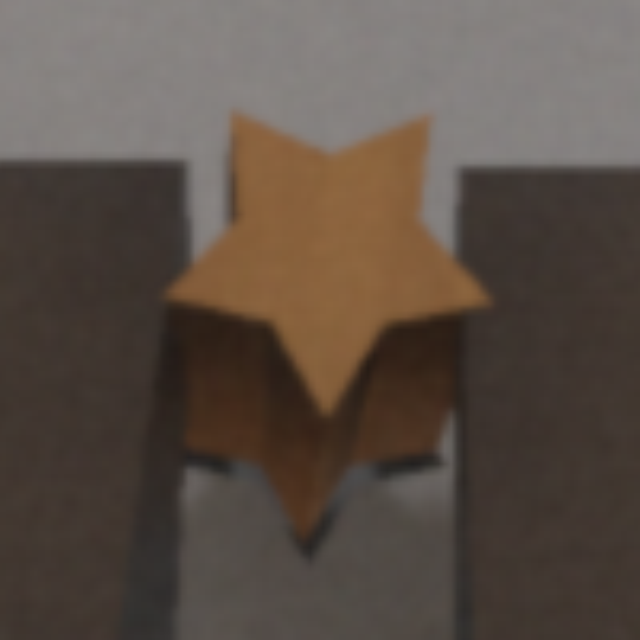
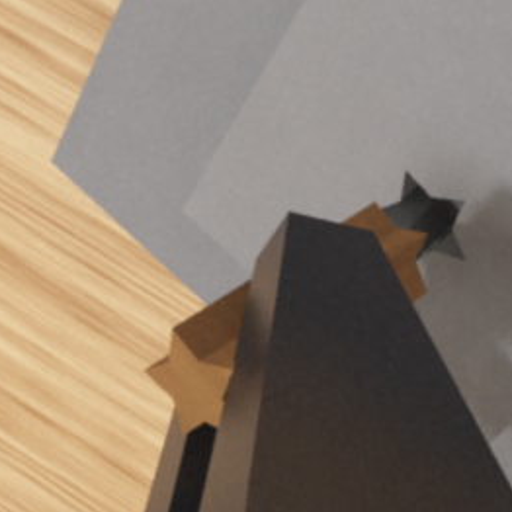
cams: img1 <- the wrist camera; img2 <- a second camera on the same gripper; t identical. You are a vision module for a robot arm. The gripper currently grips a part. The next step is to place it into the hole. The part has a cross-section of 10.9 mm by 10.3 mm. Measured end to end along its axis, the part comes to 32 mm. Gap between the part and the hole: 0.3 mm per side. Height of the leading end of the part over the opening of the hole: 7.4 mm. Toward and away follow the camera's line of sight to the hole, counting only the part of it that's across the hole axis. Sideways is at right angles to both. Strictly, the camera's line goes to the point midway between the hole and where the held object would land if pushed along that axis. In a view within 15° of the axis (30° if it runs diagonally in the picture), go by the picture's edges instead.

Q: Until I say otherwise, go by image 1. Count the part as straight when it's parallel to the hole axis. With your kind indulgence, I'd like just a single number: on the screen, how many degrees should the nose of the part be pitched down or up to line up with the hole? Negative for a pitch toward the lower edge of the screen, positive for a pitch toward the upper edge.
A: +5.7°
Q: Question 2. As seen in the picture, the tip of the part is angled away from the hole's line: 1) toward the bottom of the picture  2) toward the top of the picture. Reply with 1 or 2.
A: 1
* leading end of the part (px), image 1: (305, 404)
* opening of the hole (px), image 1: (310, 419)
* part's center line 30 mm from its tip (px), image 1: (327, 257)
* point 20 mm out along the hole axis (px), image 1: (301, 387)
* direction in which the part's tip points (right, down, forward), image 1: [-0.03, 0.22, 0.98]
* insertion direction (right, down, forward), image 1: [0.01, 0.12, 0.99]
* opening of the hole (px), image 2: (423, 222)
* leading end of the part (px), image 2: (389, 252)
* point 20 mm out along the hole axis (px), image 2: (329, 313)
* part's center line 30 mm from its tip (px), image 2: (205, 380)
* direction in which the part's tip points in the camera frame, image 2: [0.54, -0.42, 0.73]
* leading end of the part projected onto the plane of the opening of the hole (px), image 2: (422, 221)
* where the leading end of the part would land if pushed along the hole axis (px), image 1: (308, 415)
